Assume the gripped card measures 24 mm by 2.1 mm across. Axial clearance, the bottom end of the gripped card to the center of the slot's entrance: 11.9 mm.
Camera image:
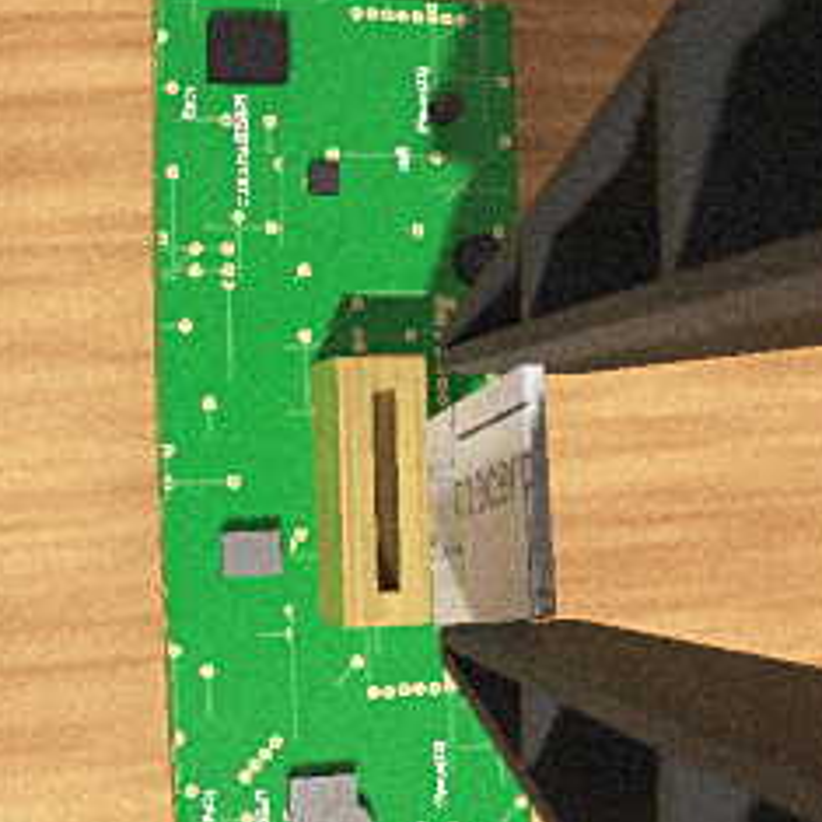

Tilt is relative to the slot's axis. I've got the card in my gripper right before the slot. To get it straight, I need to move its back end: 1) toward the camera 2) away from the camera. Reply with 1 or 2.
2

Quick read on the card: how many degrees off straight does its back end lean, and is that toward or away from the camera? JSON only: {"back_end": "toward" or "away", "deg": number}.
{"back_end": "toward", "deg": 2}

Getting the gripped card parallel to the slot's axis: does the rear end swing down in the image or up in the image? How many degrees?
8 degrees down

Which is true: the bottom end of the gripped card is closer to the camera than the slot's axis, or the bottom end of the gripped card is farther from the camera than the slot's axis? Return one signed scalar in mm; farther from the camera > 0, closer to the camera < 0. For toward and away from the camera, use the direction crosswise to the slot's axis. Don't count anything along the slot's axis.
3
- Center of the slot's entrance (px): (386, 490)
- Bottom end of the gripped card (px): (438, 525)
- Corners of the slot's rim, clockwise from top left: (371, 388), (395, 388), (401, 592), (377, 593)
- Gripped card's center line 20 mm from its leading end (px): (497, 504)
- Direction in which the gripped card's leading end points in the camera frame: [-0.29, 0.08, 0.95]
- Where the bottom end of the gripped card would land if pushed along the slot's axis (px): (408, 521)
